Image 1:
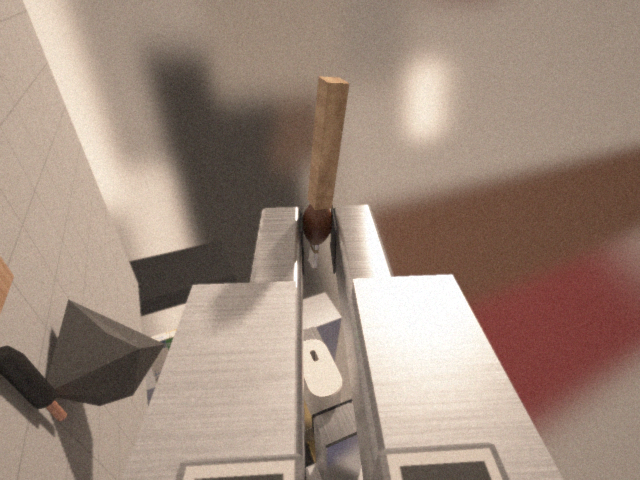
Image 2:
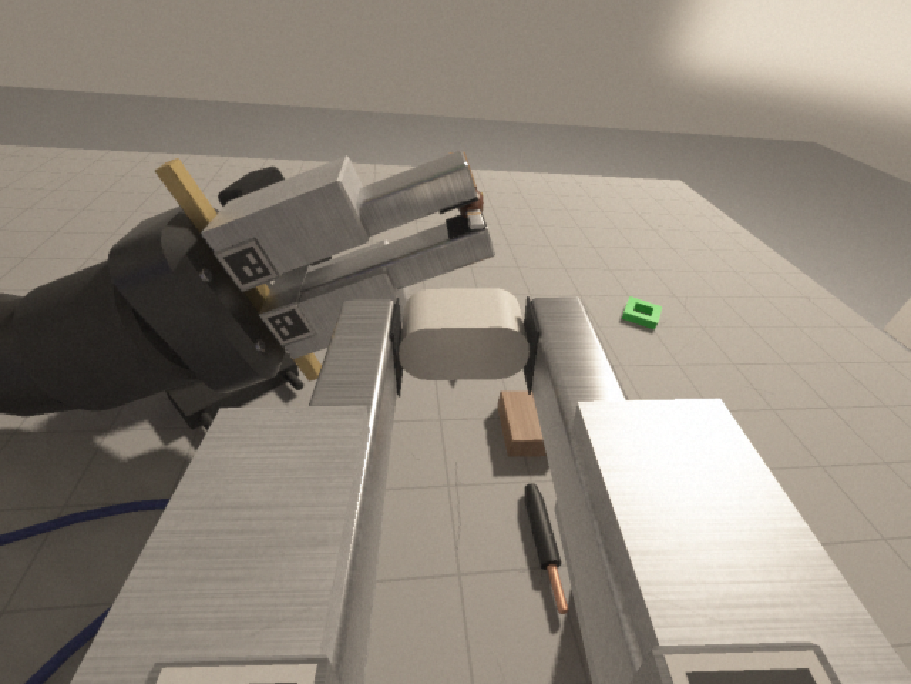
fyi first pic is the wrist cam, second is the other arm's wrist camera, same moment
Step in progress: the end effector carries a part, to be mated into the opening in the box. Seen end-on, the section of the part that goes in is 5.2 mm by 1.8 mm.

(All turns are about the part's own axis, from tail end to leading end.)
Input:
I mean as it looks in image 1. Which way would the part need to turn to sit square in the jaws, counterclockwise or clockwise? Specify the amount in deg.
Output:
clockwise, 17 degrees
